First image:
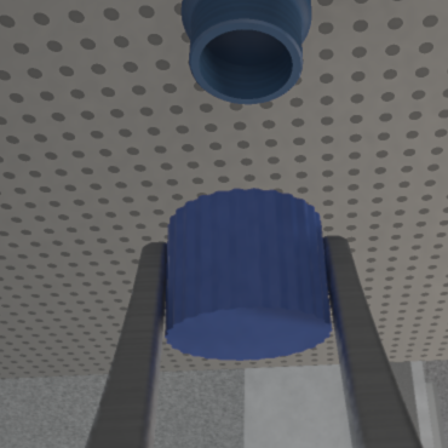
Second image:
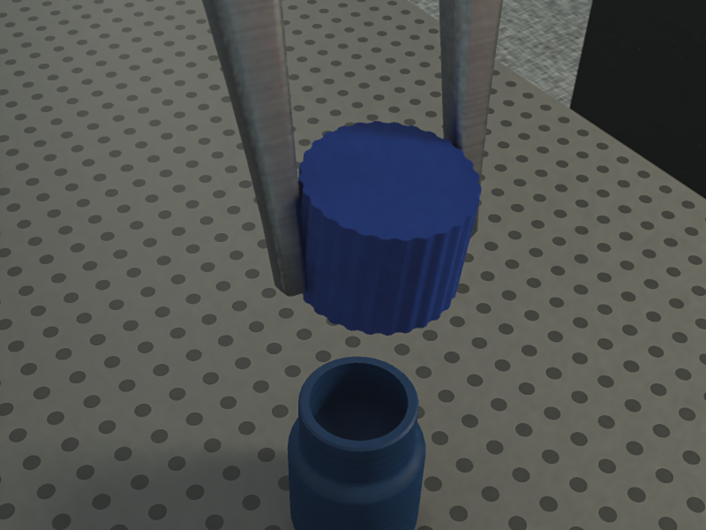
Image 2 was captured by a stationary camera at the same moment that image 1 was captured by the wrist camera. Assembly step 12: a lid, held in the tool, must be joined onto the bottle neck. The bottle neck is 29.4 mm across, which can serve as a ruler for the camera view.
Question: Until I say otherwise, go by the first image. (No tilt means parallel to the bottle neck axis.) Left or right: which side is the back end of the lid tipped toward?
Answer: Right
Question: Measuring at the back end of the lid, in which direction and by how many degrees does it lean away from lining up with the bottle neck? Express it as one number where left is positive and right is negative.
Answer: -2.5°
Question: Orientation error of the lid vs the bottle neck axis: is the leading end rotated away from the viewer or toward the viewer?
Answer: Toward
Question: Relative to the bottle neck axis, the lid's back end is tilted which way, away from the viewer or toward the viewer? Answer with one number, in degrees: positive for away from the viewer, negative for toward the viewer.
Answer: 4.2
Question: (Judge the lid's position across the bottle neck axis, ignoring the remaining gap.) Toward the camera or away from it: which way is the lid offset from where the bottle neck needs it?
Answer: Away
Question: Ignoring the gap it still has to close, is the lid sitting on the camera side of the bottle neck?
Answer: No
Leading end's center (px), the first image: [245, 227]
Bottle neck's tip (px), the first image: [246, 66]
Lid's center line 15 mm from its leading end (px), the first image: [247, 289]
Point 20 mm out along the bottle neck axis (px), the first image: [245, 125]
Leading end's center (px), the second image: [375, 271]
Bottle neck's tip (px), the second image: [358, 400]
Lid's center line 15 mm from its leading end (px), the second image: [383, 218]
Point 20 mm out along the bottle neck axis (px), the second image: [360, 344]
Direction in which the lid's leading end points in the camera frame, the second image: [-0.09, 0.70, 0.71]
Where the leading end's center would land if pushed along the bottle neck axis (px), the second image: [368, 412]
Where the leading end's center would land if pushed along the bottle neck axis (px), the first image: [247, 78]
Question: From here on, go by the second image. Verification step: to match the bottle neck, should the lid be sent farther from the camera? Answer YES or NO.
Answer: YES
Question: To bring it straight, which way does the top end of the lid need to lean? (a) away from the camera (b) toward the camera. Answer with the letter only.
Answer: a
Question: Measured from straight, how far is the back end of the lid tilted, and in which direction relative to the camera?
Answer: 2.4°, toward the camera
